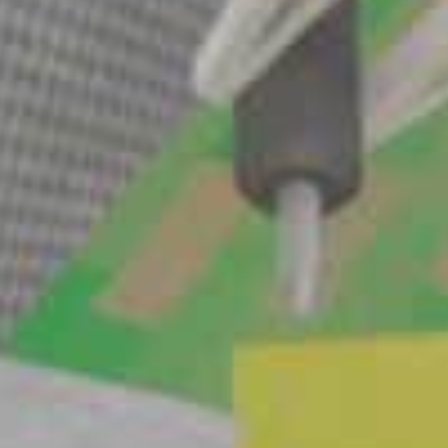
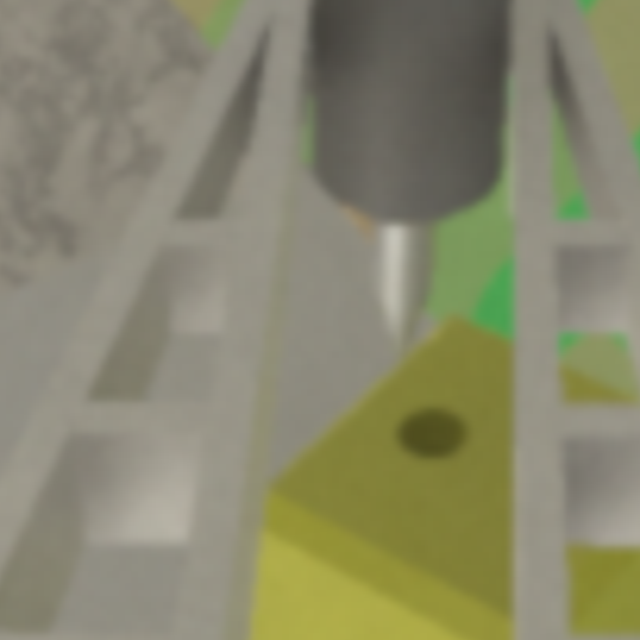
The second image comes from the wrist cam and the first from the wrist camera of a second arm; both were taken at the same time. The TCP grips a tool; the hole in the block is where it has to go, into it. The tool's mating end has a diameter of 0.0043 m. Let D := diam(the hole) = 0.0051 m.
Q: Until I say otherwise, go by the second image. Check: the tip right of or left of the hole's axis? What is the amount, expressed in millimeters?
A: left, 2 mm
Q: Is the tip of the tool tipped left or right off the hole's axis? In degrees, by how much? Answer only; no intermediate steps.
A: left, 3°
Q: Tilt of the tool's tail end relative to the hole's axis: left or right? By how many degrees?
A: right, 3°
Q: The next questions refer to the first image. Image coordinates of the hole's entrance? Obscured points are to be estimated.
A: (324, 394)
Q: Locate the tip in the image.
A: (301, 321)
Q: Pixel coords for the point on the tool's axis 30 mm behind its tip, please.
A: (297, 69)
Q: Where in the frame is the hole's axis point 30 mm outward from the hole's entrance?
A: (310, 126)
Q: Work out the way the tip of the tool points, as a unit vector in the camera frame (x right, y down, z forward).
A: [0.05, 0.91, -0.41]
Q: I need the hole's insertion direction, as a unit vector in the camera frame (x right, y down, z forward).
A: [0.07, 0.93, -0.36]
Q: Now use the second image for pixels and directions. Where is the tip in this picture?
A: (399, 354)
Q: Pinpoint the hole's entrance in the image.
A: (432, 433)
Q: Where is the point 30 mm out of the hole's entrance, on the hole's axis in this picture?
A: (426, 86)
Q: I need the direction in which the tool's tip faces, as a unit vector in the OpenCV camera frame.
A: [-0.04, 0.85, 0.53]
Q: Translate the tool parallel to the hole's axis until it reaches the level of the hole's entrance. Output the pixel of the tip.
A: (401, 432)
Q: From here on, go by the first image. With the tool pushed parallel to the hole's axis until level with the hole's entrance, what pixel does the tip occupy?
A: (304, 389)
